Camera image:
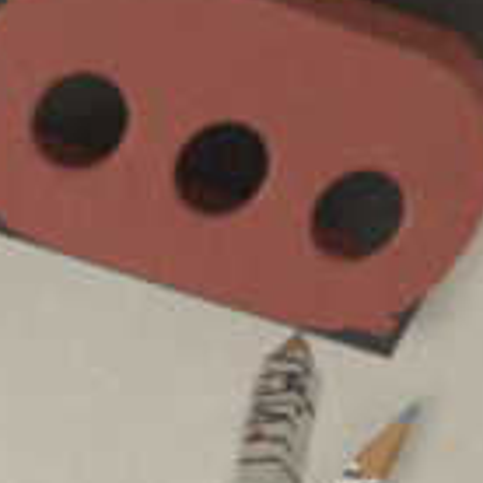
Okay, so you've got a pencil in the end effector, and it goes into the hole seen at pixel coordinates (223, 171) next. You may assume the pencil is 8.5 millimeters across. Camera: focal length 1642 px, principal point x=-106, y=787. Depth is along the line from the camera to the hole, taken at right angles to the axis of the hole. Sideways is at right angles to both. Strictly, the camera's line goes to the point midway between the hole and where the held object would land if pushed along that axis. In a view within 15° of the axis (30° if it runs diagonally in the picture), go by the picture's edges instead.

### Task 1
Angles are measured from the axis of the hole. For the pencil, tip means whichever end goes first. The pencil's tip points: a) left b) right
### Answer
b
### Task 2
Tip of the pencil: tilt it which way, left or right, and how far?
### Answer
13° to the left
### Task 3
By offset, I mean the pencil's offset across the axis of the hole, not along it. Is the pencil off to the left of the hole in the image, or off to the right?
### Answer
It's off to the right.
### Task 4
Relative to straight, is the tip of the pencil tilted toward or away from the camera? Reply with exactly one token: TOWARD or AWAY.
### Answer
AWAY
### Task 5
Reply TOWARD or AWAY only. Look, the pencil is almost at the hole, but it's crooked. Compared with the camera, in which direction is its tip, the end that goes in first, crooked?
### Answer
AWAY
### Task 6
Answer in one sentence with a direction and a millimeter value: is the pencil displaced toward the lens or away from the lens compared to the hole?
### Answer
It is displaced 8.4 mm away from the lens.
